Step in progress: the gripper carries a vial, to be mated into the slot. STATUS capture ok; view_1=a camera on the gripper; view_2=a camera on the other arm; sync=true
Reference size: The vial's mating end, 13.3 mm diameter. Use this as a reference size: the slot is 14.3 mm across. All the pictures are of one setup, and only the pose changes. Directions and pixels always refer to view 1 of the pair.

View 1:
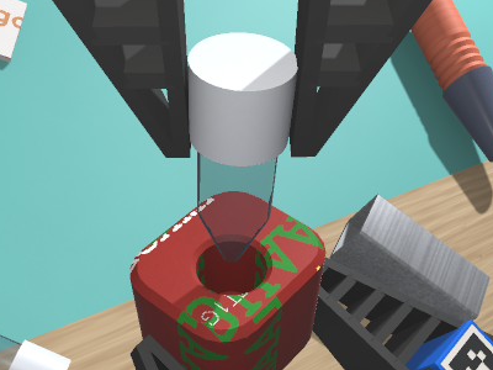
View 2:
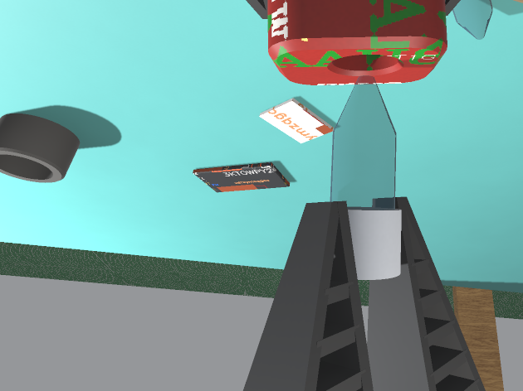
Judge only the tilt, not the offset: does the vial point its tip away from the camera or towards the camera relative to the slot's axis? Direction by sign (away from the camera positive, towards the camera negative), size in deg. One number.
-2.5

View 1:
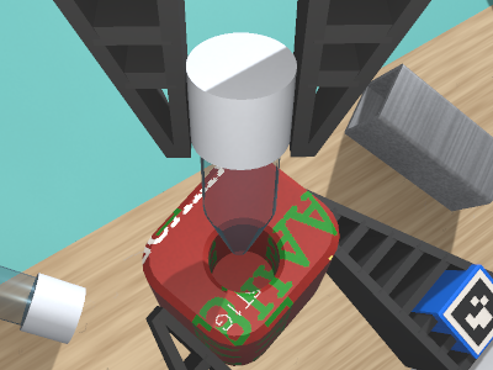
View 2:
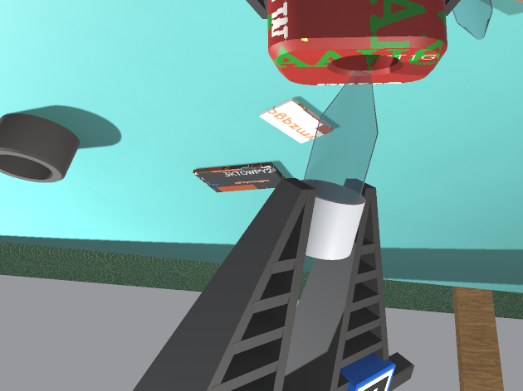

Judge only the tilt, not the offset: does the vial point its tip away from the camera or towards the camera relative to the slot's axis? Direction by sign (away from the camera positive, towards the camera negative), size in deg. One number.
-21.9

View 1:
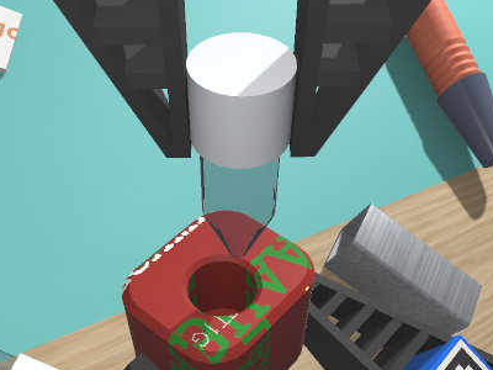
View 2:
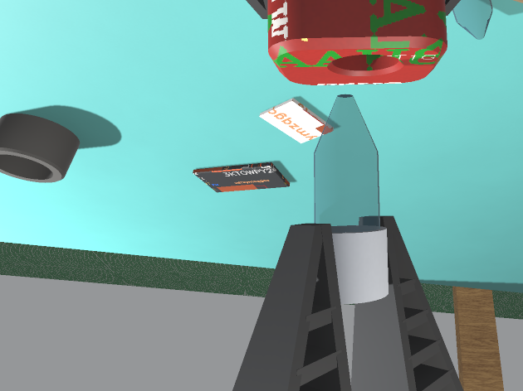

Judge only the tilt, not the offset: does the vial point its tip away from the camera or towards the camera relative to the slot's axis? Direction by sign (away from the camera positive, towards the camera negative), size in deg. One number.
-0.4

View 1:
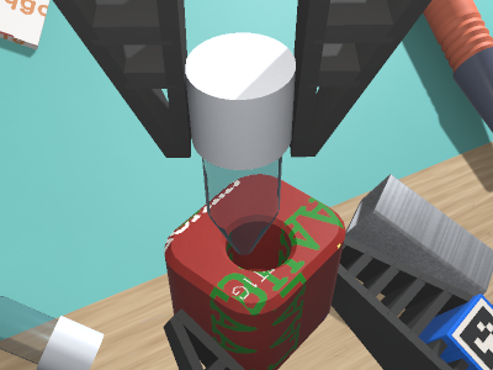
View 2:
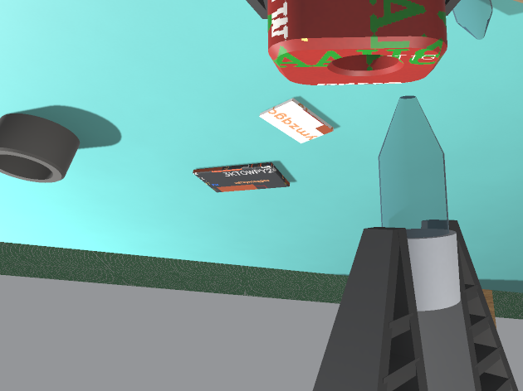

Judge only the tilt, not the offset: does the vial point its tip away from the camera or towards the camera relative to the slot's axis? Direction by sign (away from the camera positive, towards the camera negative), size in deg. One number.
+0.1

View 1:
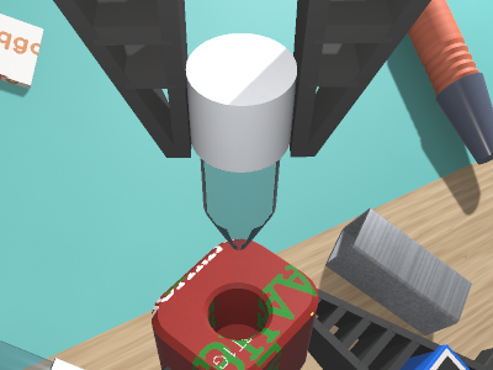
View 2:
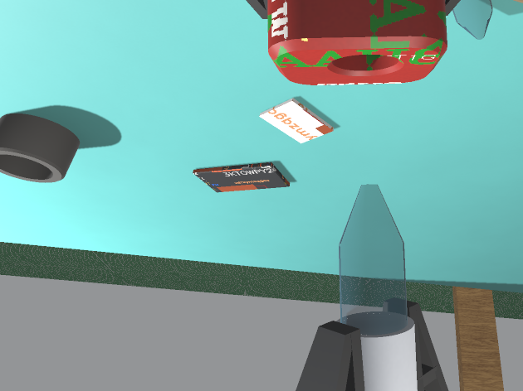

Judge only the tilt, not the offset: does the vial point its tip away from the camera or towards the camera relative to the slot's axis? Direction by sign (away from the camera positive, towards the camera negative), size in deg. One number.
0.0

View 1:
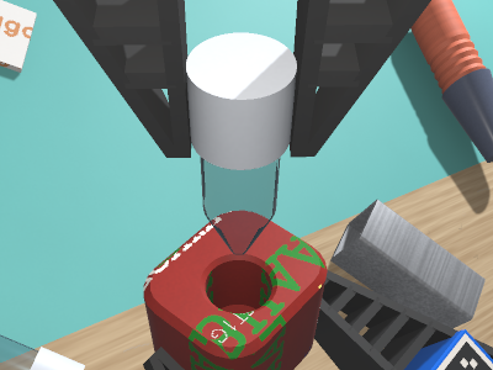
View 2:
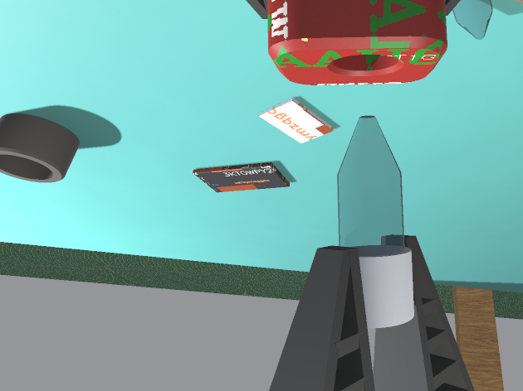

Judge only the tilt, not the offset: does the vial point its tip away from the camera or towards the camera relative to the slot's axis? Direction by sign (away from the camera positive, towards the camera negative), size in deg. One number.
0.0
